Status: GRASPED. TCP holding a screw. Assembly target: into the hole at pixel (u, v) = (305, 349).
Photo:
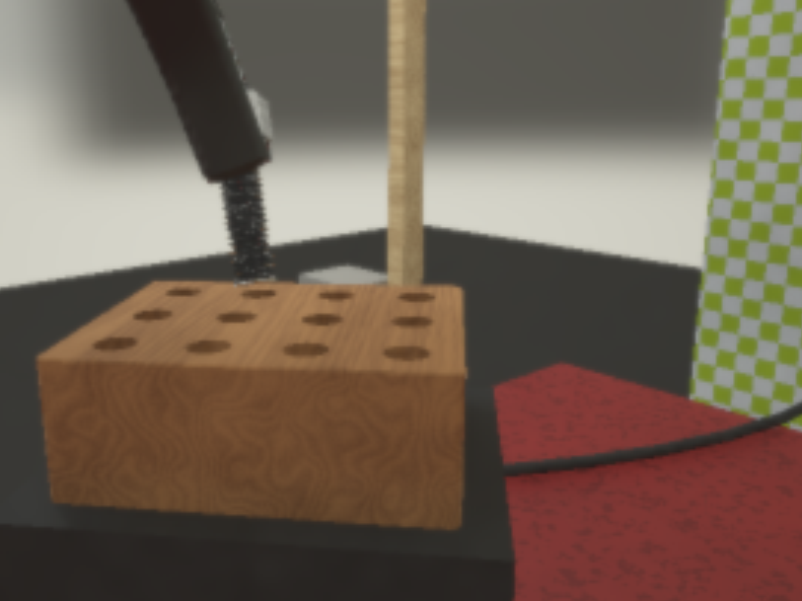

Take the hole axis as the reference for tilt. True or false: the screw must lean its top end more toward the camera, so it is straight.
True
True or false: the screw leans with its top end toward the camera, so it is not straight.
False
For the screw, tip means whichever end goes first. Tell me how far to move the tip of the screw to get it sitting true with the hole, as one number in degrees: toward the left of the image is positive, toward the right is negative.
7°
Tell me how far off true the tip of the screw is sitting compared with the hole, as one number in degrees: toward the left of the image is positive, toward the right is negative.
-7°
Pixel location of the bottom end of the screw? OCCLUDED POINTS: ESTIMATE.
(255, 283)
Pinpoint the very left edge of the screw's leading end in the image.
(234, 286)
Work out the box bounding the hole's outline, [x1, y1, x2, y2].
[282, 342, 329, 357]
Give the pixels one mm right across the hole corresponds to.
4.6
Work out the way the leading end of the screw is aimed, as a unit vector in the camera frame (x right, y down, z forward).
[0.15, 0.99, 0.00]
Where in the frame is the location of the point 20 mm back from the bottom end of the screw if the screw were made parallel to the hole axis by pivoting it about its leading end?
(251, 193)
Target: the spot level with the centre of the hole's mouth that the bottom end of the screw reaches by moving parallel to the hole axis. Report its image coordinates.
(257, 342)
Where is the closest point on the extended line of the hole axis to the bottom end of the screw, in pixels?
(304, 288)
